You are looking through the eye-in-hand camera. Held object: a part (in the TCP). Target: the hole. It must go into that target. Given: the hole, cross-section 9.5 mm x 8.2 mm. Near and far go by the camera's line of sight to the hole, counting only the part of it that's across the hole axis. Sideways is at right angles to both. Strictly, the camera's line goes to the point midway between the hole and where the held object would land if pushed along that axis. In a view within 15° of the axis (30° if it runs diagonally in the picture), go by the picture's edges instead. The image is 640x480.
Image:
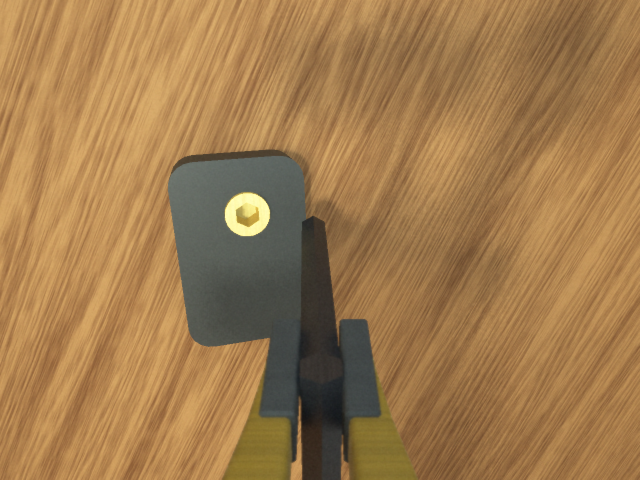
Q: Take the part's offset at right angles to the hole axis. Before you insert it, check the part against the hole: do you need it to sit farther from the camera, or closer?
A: Closer
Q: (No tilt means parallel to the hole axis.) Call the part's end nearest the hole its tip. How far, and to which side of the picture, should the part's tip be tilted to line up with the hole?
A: 13° to the left
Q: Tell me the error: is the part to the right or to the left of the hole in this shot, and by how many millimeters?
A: To the right, 18 millimeters
